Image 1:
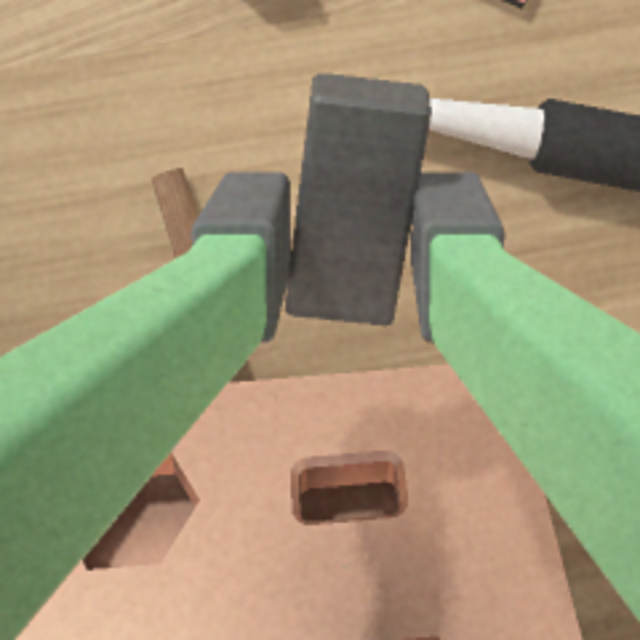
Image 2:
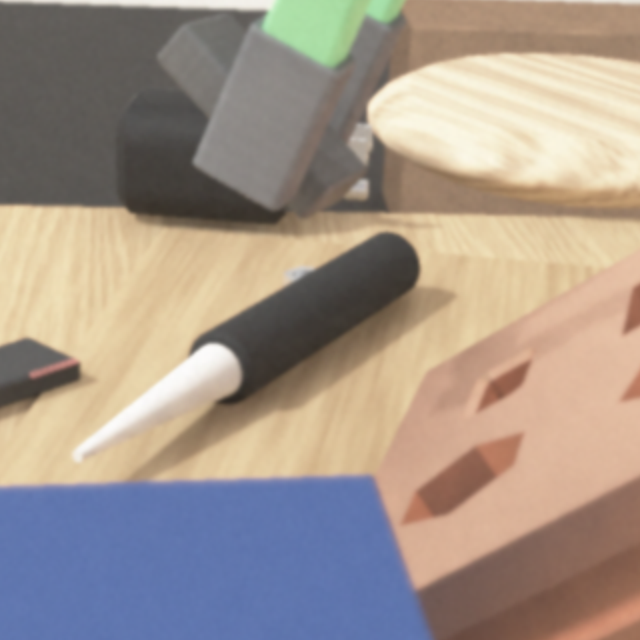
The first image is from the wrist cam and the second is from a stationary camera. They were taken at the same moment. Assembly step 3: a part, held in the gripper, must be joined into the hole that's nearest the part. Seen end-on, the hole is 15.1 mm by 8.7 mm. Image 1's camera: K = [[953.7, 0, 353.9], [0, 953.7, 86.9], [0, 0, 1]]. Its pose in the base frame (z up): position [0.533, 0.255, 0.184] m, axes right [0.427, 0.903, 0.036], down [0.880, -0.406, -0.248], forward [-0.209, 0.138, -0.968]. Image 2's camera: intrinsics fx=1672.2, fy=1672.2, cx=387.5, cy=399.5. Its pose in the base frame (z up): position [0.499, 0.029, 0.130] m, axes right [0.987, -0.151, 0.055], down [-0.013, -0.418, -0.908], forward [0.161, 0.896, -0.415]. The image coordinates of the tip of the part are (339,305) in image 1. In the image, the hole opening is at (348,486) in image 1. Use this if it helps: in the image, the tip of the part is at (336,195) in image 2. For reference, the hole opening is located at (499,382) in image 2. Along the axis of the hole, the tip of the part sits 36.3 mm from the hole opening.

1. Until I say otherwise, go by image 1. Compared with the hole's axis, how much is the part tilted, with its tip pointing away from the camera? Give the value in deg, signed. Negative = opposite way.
-12
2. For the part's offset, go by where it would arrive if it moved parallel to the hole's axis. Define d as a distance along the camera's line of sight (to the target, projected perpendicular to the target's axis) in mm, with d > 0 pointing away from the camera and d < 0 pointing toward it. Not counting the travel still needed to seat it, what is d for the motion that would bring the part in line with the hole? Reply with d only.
-4.4
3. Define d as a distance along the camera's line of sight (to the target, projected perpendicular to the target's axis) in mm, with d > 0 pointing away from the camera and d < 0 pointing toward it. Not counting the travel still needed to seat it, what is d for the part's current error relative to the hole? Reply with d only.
4.4
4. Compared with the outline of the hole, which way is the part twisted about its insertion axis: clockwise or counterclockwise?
It's twisted clockwise.
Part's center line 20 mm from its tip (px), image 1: (359,173)
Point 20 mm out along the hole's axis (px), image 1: (345,408)
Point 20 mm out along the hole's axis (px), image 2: (424,272)
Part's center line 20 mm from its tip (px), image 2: (244,93)
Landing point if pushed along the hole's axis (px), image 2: (475,395)
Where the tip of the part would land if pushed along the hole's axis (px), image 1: (346,460)
